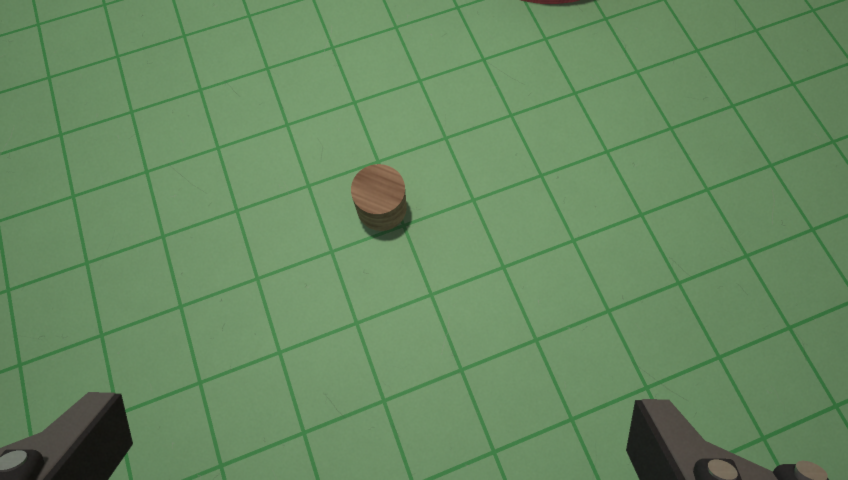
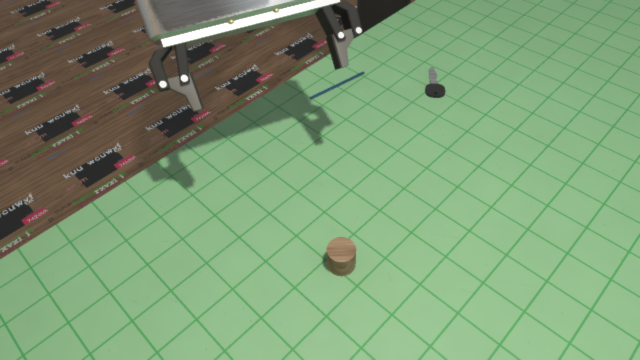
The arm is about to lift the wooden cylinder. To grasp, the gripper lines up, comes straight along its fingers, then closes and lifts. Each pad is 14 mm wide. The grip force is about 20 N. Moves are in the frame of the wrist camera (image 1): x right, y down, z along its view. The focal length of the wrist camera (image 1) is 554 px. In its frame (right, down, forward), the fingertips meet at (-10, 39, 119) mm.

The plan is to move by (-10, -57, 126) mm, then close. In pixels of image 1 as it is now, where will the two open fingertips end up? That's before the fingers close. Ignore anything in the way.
(257, 199) and (501, 201)

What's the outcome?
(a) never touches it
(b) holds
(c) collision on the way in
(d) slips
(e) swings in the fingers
b

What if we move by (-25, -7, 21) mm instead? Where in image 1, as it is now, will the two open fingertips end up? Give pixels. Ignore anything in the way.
(73, 363) and (500, 368)

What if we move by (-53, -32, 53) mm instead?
(46, 259) and (393, 263)

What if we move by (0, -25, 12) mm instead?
(155, 298) and (610, 303)

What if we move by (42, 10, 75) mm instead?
(362, 378) and (670, 382)
